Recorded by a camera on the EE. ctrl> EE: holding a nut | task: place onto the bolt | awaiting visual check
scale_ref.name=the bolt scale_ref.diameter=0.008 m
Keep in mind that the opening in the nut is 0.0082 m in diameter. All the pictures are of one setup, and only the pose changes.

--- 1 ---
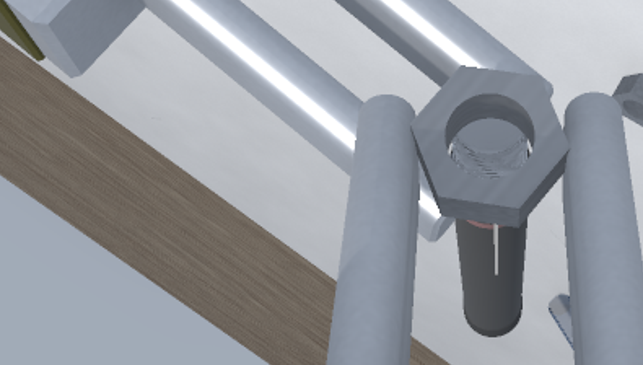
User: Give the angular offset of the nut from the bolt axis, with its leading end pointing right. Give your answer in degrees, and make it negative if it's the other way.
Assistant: 0
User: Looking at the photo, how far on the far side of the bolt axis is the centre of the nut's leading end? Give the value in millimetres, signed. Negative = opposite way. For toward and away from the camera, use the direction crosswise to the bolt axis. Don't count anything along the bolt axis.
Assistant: -5.0
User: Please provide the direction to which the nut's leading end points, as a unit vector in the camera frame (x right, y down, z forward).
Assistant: [0.02, 0.29, 0.96]
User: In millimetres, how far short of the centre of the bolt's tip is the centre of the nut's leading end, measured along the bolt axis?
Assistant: 1.8 mm

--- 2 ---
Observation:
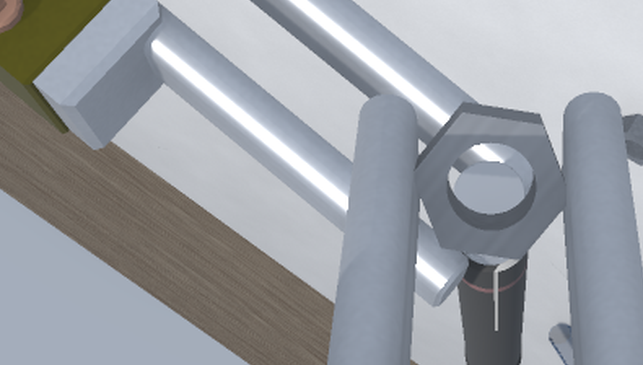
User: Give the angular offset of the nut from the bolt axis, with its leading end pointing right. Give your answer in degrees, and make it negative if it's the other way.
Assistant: 0
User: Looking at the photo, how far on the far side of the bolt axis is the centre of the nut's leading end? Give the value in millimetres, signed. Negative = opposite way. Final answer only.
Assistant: -1.3
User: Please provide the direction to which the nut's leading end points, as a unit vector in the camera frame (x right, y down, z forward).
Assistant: [0.00, -0.20, 0.98]
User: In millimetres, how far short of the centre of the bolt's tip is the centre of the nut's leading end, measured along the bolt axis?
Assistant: 11.9 mm

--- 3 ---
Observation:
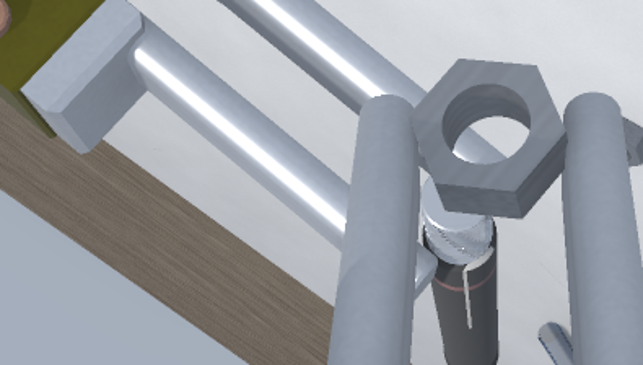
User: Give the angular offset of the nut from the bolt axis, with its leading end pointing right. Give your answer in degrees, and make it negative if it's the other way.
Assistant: 6
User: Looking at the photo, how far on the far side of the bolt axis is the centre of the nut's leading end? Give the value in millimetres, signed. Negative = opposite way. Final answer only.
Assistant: -1.9
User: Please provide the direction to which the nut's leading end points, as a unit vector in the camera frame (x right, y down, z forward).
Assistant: [0.14, 0.41, 0.90]
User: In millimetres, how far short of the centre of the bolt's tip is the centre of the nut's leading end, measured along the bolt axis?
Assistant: 19.9 mm

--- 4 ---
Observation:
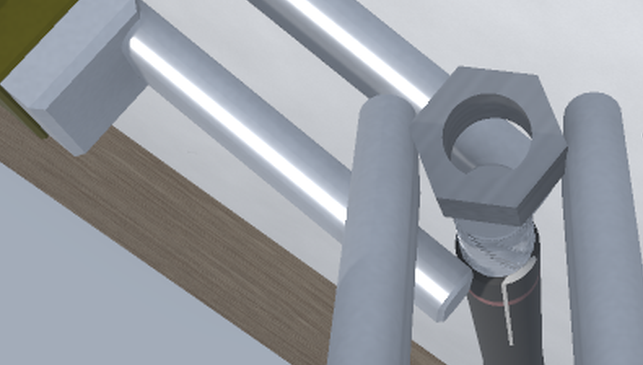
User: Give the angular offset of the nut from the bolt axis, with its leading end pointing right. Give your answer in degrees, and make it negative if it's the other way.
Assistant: 3
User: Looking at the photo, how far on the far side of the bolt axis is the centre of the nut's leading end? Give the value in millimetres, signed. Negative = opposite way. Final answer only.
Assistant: 3.9
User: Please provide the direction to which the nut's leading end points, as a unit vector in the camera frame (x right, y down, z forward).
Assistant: [0.10, 0.29, 0.95]
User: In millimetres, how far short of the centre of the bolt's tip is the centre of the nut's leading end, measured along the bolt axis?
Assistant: 0.9 mm

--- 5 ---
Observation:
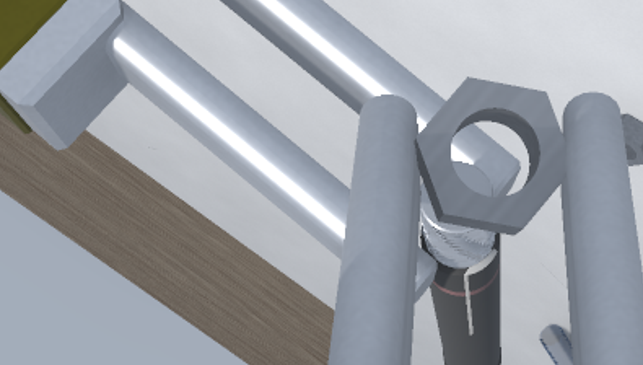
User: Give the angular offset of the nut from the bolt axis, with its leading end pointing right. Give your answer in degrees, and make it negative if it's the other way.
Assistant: -6
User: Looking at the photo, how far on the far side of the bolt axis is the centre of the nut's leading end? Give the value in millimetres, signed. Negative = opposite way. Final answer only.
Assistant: 0.3
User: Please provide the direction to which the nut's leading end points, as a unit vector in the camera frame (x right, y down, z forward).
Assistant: [-0.10, 0.14, 0.99]
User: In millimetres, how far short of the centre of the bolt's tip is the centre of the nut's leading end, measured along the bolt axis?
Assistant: 9.2 mm
